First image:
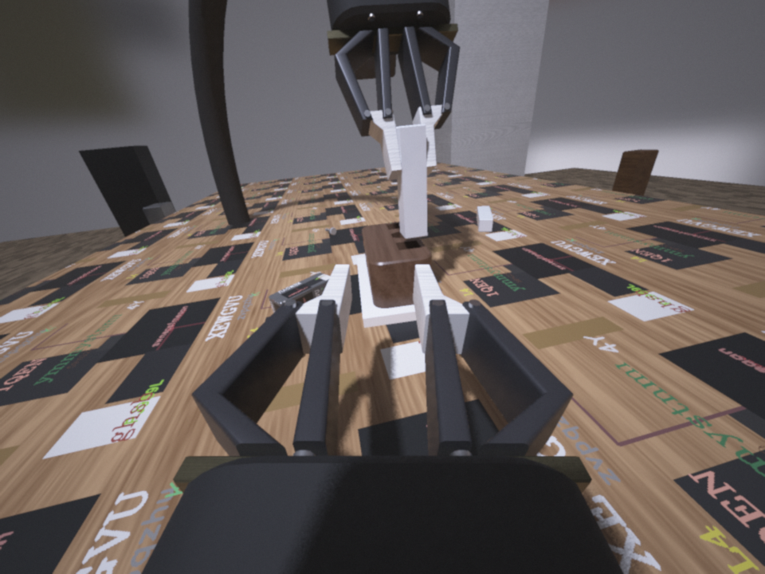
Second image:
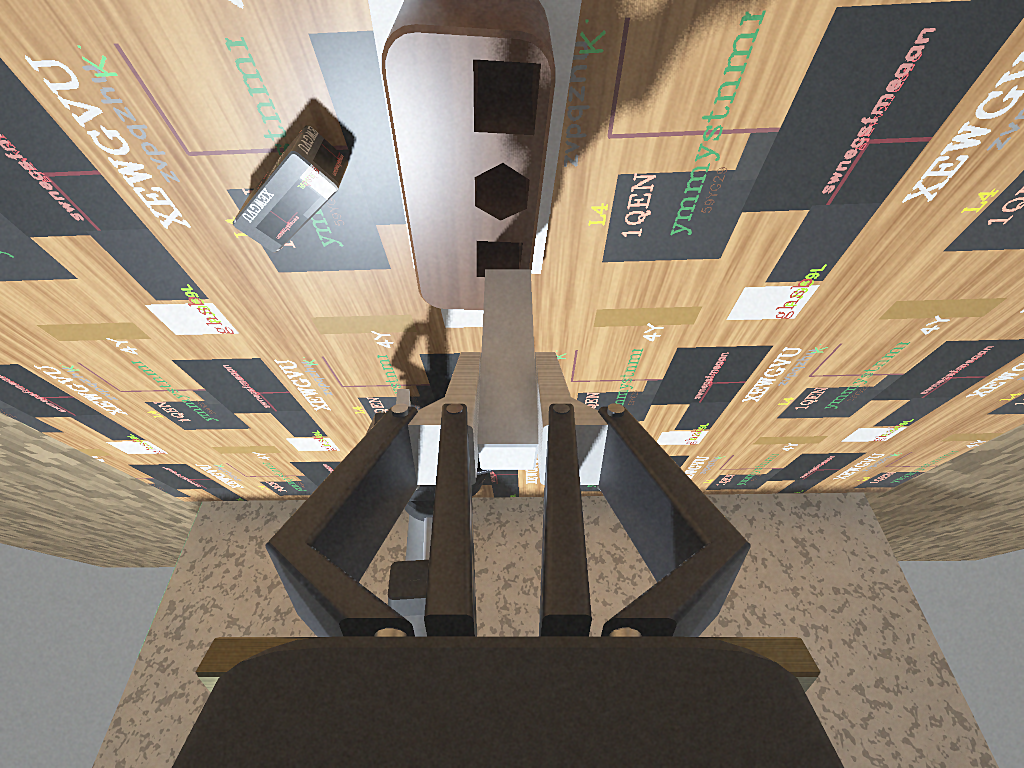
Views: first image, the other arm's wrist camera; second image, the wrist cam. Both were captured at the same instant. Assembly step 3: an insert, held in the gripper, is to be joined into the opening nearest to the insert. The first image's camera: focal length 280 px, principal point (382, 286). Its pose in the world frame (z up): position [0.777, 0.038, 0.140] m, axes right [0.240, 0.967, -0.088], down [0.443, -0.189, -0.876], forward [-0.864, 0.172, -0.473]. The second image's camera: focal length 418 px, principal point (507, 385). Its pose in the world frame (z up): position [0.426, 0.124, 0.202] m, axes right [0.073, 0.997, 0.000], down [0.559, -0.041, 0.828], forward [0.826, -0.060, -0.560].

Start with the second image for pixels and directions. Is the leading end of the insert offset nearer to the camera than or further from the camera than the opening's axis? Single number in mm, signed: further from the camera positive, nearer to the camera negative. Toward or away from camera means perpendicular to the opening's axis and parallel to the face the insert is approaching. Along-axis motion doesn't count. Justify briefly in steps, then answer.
The second image: tip at (507, 285), opening at (498, 260)
The first image: tip at (413, 234), opening at (408, 245)
Let g be the gap along the axis, d the offset away from the second image's camera, and s the offset to the right in the second image
s ≈ 4.1 mm
In the second image it looks 10.3 mm out along the axis: 0.63 g + 0.77 d - 0.01 s = 10.3
In the first image it looks 8.7 mm out along the axis: 0.94 g - 0.34 d + 0.07 s = 8.7
Solving: g = 10.7 mm, d = 4.7 mm
Answer: 4.7
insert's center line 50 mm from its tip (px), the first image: (411, 173)
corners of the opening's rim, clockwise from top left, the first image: (395, 242), (416, 240), (421, 247), (399, 250)
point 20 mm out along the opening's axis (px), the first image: (407, 223)
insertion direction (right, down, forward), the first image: [0.09, 0.88, 0.47]
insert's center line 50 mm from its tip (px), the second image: (507, 378)
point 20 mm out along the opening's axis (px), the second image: (498, 292)
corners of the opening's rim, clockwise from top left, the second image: (476, 240), (522, 242), (519, 278), (476, 276)
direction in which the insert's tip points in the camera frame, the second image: [0.00, -0.83, 0.56]
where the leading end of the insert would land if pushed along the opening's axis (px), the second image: (507, 268)
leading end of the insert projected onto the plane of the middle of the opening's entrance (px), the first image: (413, 246)

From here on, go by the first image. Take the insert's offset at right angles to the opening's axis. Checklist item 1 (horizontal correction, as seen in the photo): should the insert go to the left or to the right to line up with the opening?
Left

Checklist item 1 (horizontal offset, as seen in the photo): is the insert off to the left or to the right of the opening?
Right
